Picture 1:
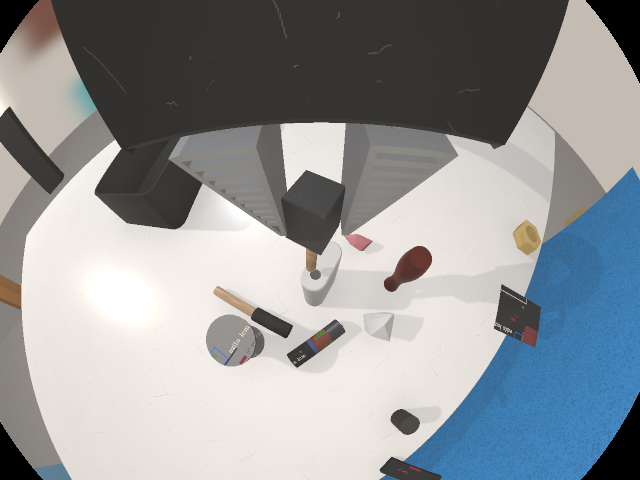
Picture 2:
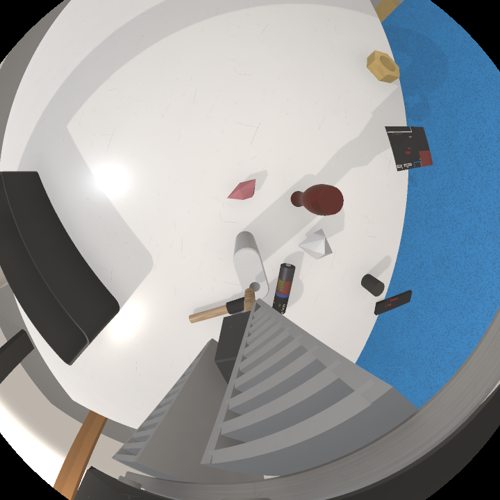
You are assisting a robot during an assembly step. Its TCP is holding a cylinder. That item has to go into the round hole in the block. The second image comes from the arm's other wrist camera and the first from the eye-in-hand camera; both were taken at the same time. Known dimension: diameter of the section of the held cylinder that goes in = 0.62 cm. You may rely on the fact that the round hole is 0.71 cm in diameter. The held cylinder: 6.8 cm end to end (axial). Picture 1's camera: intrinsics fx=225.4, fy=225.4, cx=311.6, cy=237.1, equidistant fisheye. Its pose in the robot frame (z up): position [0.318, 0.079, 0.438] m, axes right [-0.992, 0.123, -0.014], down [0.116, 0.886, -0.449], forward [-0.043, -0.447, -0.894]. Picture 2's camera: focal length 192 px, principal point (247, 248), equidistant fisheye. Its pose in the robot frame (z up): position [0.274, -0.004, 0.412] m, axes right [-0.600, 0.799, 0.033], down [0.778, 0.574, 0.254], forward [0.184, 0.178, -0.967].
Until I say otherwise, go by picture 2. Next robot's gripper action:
Tilt the cylinder's back end 5.0° farther from the camera, pivoting on its leading end. Shift the cylinder 4 mm right. Then slide it straight in.
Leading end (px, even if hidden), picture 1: (310, 267)
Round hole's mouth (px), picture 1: (315, 274)
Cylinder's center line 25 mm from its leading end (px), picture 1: (311, 248)
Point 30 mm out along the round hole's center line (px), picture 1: (315, 257)
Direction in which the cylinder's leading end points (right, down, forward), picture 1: [-0.03, 0.52, 0.85]
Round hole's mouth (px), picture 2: (254, 286)
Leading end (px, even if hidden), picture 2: (249, 292)
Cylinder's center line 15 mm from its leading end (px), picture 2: (249, 302)
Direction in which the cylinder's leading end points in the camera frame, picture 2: [0.00, -0.17, 0.99]
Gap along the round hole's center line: 6 mm
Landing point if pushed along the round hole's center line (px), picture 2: (249, 287)
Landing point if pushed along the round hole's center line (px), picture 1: (311, 271)

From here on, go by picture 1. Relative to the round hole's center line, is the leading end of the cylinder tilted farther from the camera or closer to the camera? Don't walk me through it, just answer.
Closer
